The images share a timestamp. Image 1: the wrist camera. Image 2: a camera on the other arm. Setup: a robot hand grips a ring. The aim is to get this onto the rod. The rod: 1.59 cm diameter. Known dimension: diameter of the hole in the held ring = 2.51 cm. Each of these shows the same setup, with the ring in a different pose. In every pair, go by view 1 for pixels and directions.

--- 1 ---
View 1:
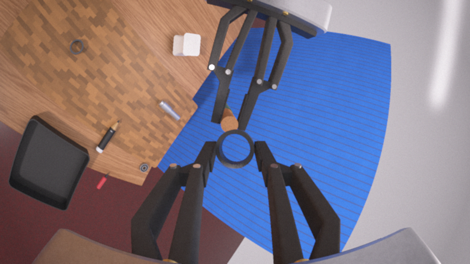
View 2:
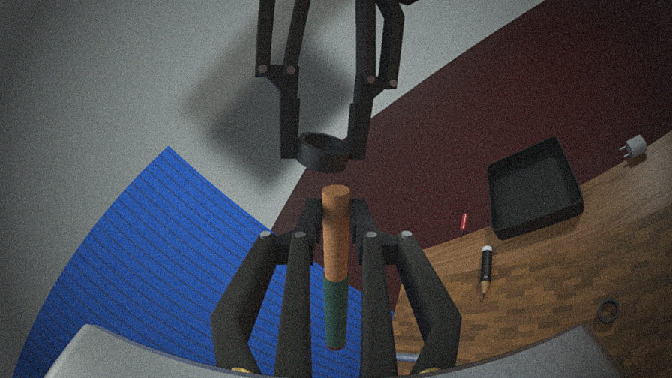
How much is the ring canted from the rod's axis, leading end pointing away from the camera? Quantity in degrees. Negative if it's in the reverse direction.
15
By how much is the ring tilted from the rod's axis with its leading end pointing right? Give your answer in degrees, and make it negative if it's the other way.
9
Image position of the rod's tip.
(229, 124)

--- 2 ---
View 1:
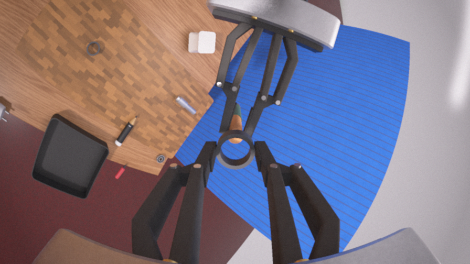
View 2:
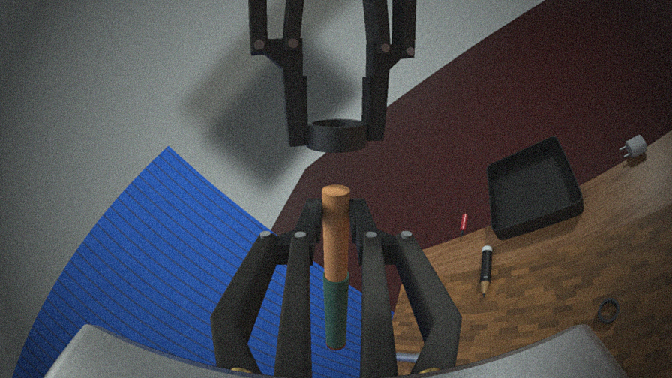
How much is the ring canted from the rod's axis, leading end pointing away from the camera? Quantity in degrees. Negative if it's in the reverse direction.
0
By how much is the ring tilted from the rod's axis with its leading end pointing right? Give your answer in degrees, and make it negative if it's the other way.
0
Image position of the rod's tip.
(235, 136)

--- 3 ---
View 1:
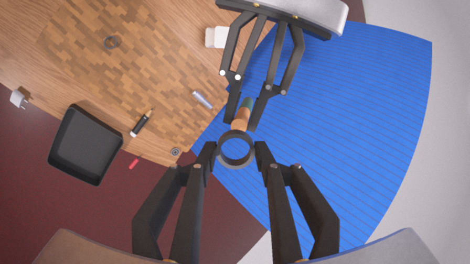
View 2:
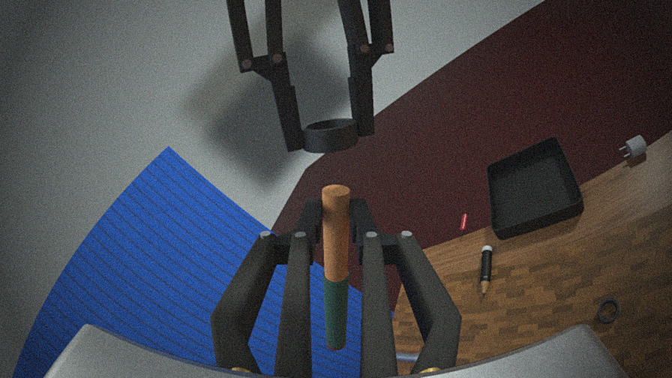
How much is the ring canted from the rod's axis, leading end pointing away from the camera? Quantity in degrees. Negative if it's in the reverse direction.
3
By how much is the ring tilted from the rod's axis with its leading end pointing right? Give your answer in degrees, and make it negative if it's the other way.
-7
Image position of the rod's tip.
(238, 126)
